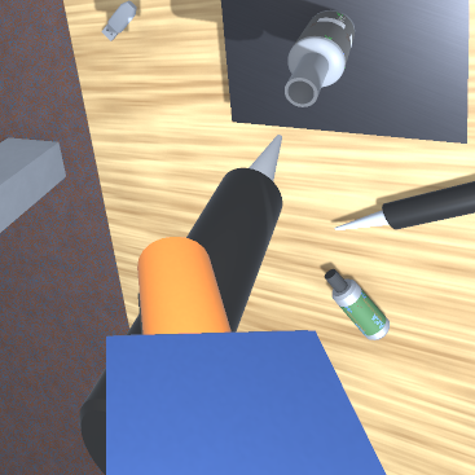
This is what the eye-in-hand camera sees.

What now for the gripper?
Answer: It's lined up and straight, so push it straight in.

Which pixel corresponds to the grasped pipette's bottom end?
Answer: [279, 137]

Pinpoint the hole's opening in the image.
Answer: [300, 92]

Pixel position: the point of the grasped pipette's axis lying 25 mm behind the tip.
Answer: [262, 172]

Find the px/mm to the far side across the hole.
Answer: 2.2

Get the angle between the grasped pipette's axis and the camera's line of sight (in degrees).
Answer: 29

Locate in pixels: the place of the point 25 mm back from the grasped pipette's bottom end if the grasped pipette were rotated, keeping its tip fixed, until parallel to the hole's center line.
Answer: [262, 172]

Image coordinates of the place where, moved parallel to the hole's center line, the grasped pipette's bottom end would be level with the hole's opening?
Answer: [301, 92]
